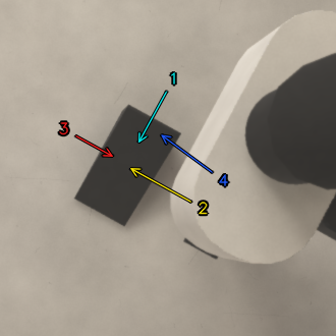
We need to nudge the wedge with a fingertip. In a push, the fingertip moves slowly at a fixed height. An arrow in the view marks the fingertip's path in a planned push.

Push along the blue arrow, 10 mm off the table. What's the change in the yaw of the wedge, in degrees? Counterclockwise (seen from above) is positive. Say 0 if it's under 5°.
17
